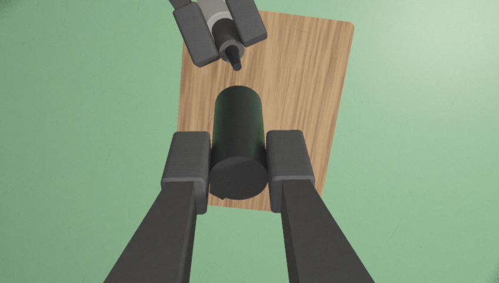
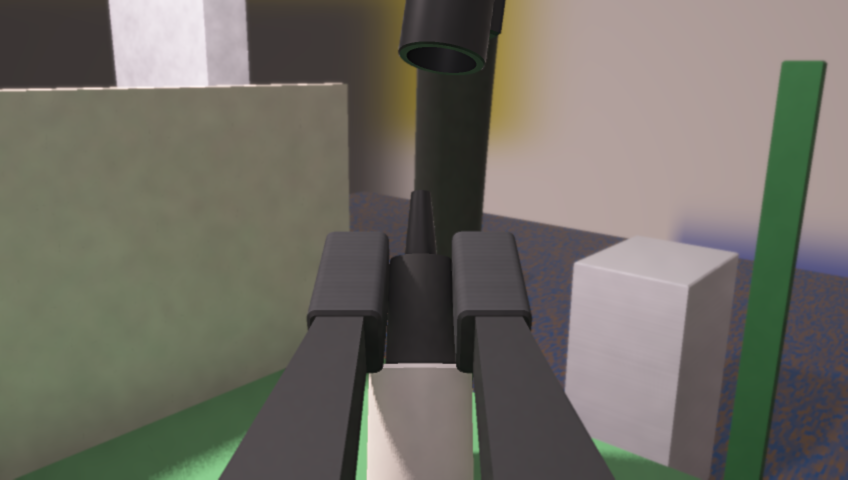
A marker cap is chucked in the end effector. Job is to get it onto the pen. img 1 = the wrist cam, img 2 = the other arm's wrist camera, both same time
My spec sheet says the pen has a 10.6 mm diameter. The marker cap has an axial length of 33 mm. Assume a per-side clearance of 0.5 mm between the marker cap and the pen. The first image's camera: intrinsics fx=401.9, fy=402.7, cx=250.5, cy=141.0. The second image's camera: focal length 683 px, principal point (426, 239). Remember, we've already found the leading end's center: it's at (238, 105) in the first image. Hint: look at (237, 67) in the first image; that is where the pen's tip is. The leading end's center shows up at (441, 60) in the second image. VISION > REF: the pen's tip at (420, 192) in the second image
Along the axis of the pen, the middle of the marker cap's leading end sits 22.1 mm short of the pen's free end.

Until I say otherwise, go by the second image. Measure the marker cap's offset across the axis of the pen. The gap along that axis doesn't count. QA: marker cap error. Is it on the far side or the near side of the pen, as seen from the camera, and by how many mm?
Near side, 1.9 mm

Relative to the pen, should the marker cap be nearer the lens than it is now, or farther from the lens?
Farther

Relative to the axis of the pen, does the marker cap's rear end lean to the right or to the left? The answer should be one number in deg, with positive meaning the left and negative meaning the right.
-8

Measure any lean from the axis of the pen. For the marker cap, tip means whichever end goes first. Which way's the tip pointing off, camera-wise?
Away from the camera.

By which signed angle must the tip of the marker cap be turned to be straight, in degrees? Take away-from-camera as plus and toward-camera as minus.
-8°
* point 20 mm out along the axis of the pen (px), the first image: (248, 101)
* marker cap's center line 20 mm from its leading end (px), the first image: (238, 145)
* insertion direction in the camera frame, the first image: [-0.21, -0.67, 0.71]
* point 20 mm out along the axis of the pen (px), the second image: (421, 77)
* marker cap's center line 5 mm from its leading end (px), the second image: (445, 31)
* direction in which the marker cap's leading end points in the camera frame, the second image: [-0.14, 0.99, -0.08]
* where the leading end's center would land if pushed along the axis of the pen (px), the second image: (442, 189)
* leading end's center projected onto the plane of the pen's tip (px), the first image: (226, 66)
